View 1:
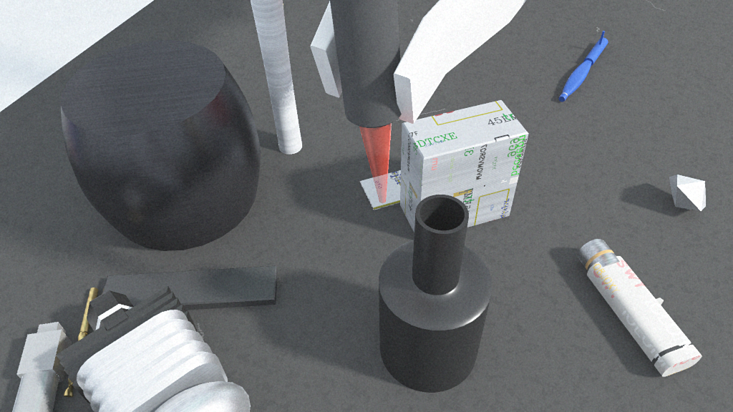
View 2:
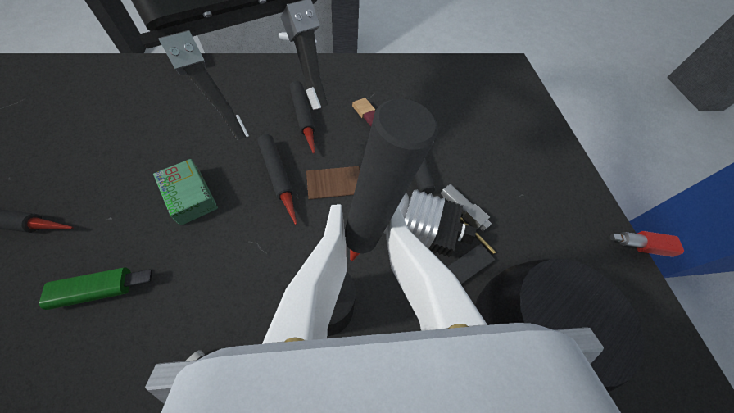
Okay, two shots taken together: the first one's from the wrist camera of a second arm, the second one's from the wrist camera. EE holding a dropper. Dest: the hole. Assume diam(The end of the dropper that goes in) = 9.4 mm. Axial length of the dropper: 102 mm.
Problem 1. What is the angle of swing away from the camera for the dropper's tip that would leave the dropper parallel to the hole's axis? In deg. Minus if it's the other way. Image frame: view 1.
5
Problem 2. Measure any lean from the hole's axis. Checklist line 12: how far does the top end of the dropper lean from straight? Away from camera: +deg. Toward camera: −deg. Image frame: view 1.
5°
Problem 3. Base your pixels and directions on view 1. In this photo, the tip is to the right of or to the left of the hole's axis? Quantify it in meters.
0.0178 m left
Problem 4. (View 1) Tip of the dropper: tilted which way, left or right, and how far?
4° to the right
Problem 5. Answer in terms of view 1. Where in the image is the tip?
(382, 201)
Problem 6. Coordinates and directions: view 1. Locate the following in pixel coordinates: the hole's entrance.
(442, 213)
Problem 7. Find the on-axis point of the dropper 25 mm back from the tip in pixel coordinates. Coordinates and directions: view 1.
(376, 131)
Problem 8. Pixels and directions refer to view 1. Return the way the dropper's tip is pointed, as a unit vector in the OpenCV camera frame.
[0.09, 0.74, 0.67]
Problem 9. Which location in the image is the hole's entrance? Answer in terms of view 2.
(320, 275)
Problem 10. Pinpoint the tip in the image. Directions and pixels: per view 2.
(352, 259)
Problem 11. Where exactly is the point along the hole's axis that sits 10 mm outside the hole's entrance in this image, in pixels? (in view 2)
(319, 269)
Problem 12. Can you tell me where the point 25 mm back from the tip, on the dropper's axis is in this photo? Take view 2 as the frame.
(358, 242)
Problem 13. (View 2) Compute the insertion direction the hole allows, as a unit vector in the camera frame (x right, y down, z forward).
[-0.07, 0.51, 0.86]
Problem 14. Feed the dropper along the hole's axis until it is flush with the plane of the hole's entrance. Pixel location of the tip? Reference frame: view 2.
(351, 262)
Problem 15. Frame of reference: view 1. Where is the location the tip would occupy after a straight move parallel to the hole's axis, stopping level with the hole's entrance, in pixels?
(382, 211)
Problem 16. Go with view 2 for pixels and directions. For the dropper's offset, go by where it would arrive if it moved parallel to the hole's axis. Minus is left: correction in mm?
-16.8 mm
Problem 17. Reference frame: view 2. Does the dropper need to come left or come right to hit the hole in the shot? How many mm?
Left, 16.8 mm
